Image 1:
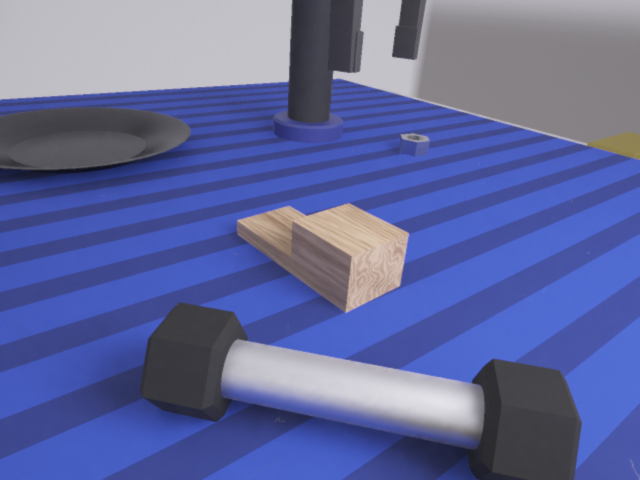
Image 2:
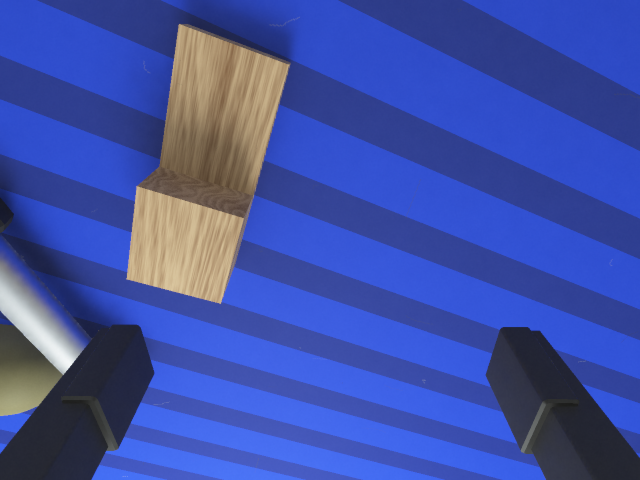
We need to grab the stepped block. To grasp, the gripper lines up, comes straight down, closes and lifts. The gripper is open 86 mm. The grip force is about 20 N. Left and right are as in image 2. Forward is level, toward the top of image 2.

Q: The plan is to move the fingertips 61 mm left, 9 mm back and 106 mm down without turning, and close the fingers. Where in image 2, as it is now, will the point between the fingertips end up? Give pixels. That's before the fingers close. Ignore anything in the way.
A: (200, 206)

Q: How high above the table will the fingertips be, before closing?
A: 18 mm

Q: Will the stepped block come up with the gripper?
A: Yes.

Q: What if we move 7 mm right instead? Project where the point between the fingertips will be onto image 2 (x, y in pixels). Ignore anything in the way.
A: (347, 350)

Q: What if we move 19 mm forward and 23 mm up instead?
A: (319, 374)

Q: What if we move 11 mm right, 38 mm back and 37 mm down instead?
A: (348, 349)
